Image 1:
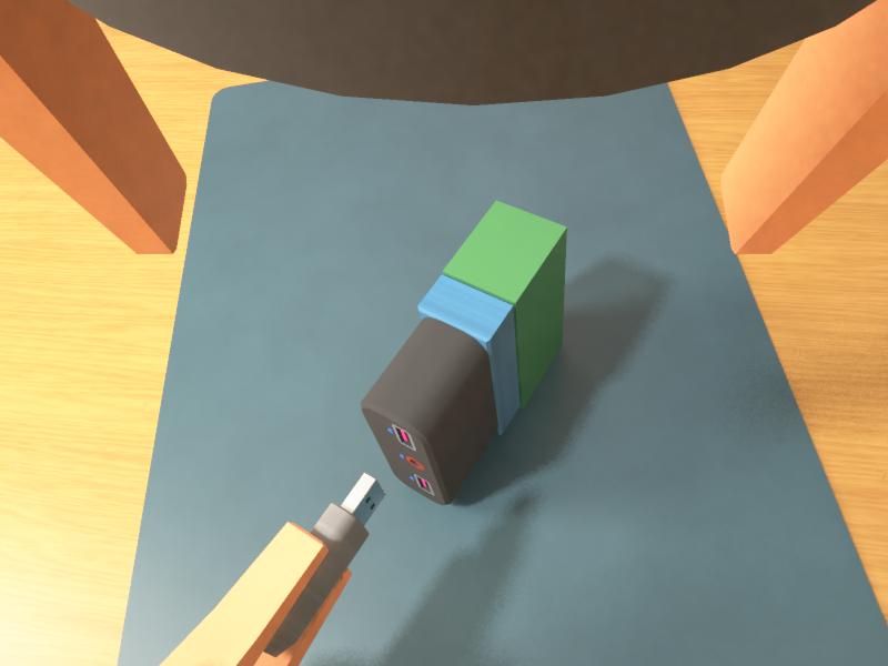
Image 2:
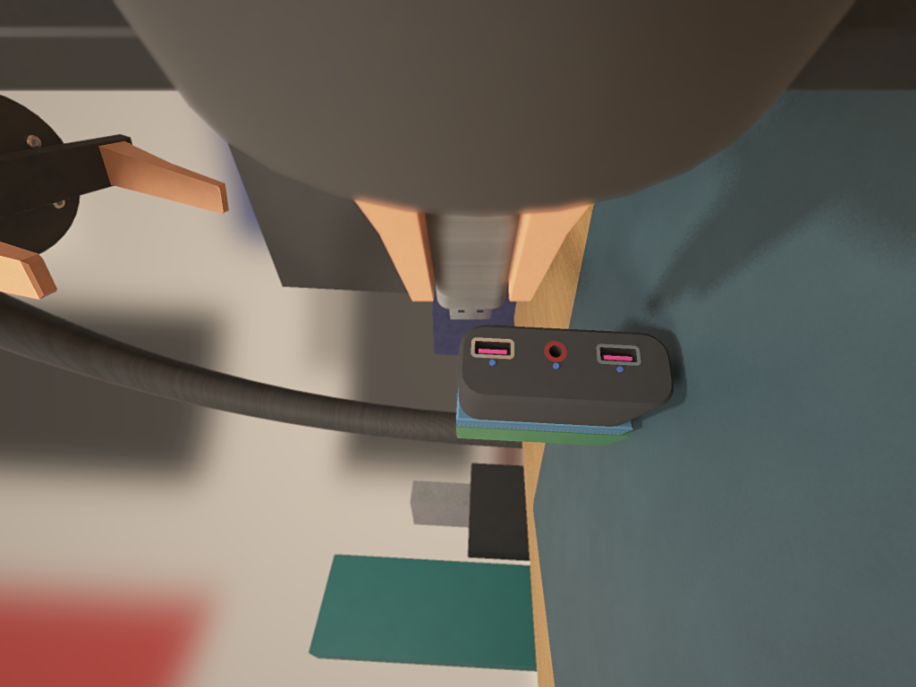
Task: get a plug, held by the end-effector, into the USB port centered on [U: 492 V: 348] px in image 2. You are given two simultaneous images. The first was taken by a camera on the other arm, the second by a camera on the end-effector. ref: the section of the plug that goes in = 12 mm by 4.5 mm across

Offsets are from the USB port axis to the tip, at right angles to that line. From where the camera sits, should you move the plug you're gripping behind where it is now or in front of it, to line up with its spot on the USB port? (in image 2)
In front

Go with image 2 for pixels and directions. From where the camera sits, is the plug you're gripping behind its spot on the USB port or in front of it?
Behind

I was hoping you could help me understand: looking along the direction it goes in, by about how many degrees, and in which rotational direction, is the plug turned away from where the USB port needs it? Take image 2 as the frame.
3.0° counterclockwise

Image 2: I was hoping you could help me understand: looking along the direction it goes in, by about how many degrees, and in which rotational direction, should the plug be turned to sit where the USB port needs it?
3.0° clockwise

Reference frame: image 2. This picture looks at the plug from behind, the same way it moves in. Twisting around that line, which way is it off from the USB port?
Counterclockwise.

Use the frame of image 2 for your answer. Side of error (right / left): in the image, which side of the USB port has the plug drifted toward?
Left

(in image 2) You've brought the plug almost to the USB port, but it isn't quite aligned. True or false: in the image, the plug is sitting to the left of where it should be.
True

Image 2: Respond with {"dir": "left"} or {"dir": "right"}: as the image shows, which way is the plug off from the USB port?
{"dir": "left"}
